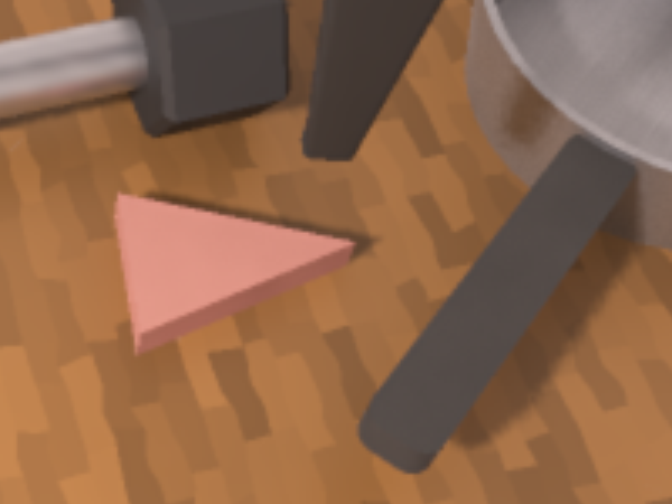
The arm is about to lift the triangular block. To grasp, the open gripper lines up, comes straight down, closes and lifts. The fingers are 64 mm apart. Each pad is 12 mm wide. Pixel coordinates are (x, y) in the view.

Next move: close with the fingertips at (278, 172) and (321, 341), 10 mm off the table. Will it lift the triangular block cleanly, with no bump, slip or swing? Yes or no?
Yes
